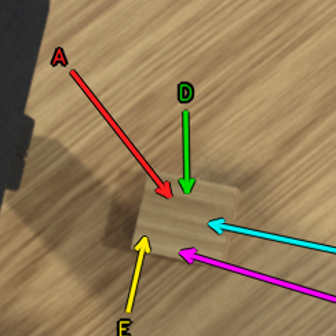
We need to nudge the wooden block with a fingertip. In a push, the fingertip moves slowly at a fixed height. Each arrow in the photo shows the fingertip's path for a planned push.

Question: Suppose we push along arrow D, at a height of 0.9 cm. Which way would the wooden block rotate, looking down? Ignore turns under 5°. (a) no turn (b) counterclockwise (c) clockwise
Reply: a

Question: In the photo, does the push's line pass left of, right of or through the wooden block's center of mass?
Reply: Through it

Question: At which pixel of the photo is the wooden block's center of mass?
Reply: (187, 219)

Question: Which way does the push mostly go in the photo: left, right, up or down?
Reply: down

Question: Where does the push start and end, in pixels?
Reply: From (185, 112) to (187, 191)
